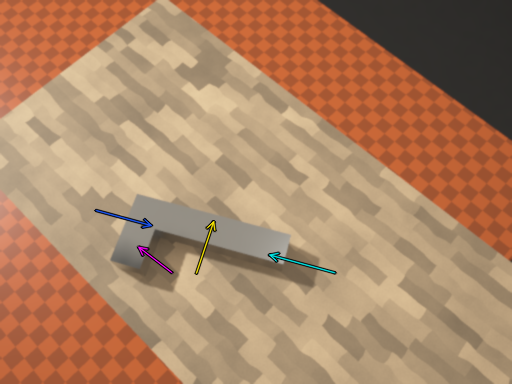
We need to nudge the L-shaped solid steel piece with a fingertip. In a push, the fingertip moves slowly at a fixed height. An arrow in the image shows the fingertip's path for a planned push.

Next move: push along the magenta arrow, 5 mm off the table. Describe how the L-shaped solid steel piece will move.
It slides, and turns clockwise by about 15° (seen from above).
